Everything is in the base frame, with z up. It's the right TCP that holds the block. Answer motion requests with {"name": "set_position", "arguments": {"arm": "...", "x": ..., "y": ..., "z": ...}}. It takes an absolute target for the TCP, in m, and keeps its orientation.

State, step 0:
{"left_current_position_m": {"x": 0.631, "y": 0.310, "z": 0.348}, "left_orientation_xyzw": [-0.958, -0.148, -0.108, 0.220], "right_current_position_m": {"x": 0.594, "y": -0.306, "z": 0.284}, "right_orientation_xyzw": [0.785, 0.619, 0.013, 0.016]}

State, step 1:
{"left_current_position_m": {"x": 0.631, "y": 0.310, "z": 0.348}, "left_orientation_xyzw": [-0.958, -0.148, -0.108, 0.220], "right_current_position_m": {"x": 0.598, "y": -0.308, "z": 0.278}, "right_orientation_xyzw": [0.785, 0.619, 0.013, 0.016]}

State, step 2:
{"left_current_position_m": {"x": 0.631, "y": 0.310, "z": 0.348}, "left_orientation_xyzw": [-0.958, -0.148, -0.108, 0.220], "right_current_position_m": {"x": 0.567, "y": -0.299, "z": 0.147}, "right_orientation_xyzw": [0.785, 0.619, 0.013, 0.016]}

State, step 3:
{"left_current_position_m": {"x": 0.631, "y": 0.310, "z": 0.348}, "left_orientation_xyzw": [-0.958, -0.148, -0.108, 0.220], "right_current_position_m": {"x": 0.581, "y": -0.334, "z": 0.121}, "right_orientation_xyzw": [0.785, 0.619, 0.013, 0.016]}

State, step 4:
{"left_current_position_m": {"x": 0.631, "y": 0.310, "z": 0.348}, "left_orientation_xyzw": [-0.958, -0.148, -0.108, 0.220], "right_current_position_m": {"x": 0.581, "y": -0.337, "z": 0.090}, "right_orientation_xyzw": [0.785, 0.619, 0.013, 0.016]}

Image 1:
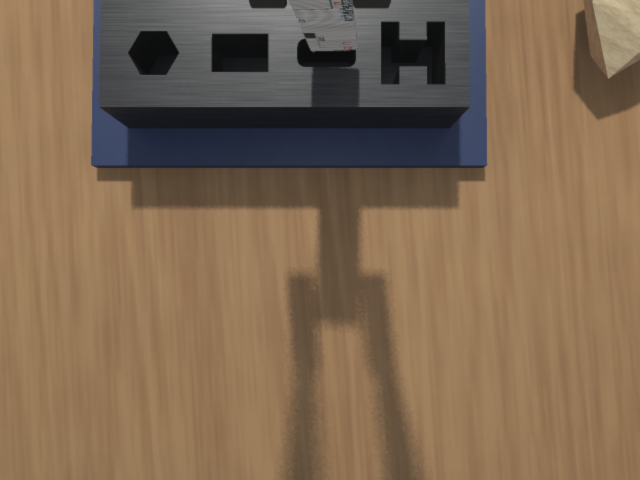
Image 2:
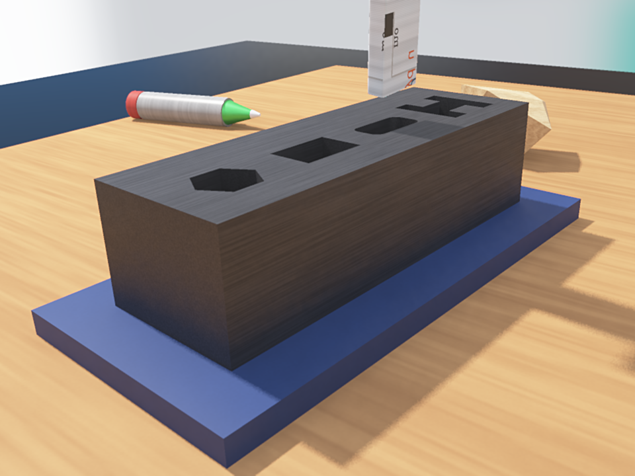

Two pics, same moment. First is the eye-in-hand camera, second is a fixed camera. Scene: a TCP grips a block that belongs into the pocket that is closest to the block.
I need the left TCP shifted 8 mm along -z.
{"name": "set_position", "arguments": {"arm": "left", "x": 0.631, "y": 0.310, "z": 0.340}}

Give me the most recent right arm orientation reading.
[0.785, 0.619, 0.013, 0.016]
